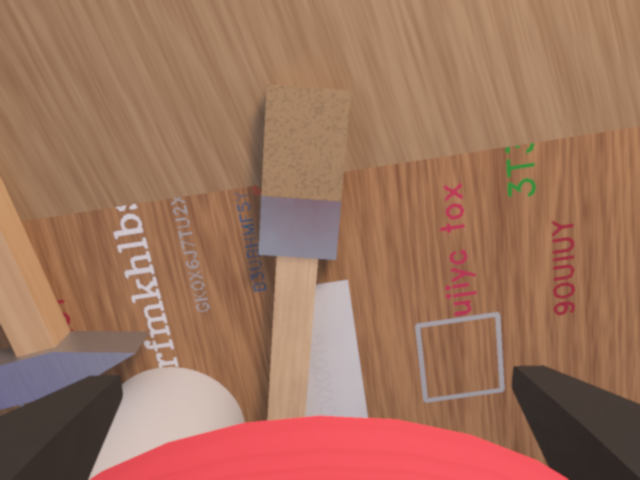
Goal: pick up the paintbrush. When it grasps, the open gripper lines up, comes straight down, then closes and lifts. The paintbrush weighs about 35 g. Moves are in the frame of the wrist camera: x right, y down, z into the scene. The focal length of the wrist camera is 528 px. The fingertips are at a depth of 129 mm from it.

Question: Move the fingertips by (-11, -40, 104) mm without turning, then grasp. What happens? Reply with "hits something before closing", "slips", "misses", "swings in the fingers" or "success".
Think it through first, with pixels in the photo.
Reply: Open fingertips: (184, 229) and (401, 225)
Their height above the table: 7 mm
Way in: clear.
The fingers overlap it by 6 mm from their tips.
Width at the pads: 33 mm
Once gripped, the pads press on it head-on.
Weight: about 35 g
Center of mass: (297, 263), 17 mm horizontally from the middle of where it's gripped
The pads can hold that.
Answer: success
